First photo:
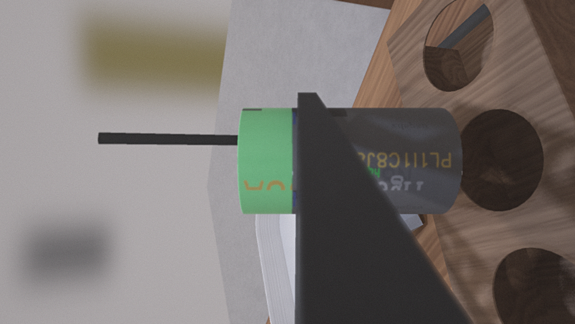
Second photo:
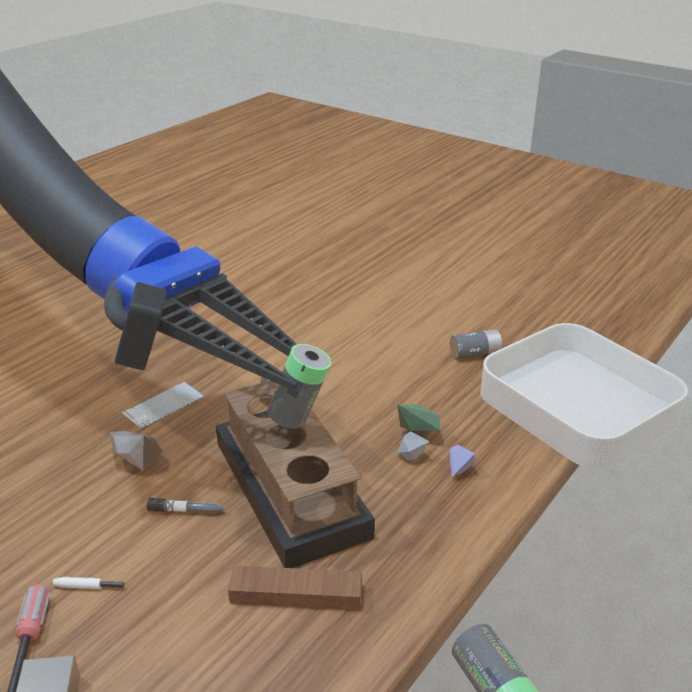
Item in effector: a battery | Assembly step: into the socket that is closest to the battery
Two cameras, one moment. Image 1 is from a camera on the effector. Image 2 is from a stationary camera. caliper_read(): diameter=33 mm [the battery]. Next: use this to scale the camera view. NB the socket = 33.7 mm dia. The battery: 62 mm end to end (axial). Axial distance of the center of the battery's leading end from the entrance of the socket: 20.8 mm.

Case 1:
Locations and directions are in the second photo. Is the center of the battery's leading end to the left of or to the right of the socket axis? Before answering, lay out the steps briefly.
Tip at (286, 415), socket at (286, 435)
Gap along the axis ≈ 20.8 mm
Pushed straight in, it lands at (287, 435)
Its miss has a component of 1.4 px to the right
Scale that way ≈ 1.21 px/mm
Offset = 1.4 / 1.21 = 1.2 mm
=> Right
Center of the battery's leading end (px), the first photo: (438, 161)
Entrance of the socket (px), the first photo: (491, 160)
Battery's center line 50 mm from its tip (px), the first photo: (278, 161)
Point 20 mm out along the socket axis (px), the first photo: (443, 160)
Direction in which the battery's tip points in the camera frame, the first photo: [1.00, 0.00, 0.00]
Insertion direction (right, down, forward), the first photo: [0.93, -0.01, 0.36]
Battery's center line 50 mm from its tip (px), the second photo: (306, 367)
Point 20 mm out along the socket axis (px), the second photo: (285, 416)
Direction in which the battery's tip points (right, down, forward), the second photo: [-0.36, 0.79, 0.49]
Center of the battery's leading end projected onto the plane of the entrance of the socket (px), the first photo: (488, 160)

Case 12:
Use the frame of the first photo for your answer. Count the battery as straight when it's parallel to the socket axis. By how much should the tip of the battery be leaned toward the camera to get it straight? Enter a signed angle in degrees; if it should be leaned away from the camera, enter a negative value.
-21°

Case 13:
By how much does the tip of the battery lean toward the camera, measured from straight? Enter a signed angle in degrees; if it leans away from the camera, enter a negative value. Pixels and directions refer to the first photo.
21°
